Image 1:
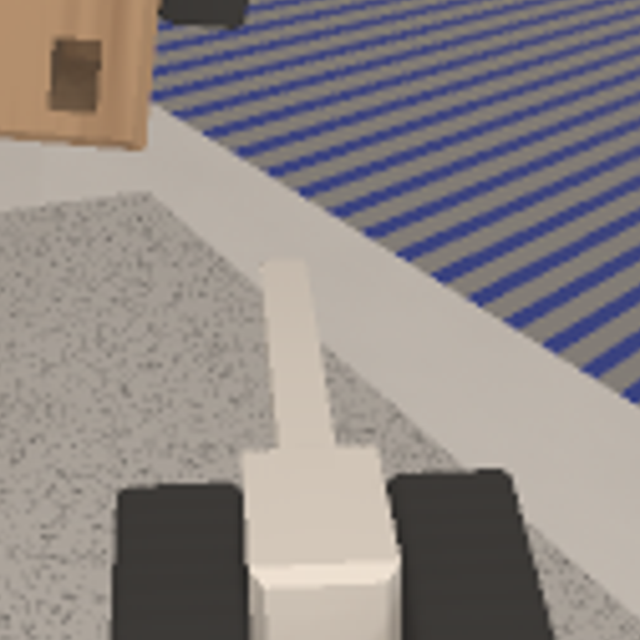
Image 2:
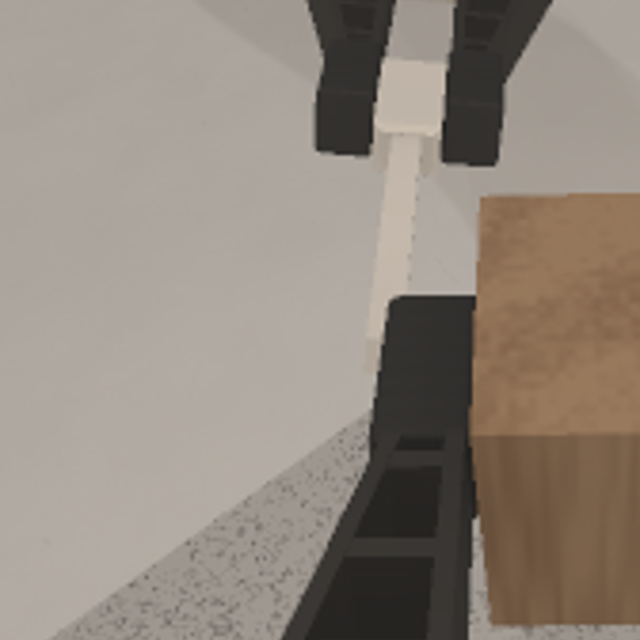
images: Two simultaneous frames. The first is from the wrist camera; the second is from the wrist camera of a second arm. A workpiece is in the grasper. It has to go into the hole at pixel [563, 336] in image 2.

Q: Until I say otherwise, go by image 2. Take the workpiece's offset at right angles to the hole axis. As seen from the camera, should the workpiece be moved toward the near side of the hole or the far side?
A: near

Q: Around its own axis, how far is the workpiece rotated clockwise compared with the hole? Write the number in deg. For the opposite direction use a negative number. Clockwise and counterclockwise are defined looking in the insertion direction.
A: -8.6

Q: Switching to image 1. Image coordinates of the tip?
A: [283, 293]

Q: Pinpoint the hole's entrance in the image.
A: [75, 76]

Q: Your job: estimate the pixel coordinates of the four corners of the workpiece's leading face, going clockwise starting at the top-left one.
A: [260, 261], [305, 259], [307, 325], [262, 327]

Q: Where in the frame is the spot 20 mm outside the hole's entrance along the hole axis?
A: [59, 142]

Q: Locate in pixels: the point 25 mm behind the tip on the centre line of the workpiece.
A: [299, 418]

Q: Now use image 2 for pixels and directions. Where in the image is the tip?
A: [382, 357]

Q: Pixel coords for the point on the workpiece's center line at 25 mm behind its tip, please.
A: [398, 213]

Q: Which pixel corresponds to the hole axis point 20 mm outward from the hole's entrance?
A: [559, 205]

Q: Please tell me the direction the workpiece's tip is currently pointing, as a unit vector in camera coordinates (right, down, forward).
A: [-0.01, 0.65, -0.76]

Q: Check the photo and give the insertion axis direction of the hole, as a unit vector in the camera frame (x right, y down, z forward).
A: [-0.01, 0.65, -0.76]

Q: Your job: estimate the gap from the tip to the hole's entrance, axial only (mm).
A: 10.8

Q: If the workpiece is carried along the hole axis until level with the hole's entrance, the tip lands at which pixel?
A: [374, 431]

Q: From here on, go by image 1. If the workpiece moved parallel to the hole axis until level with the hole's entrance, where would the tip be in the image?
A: [278, 250]
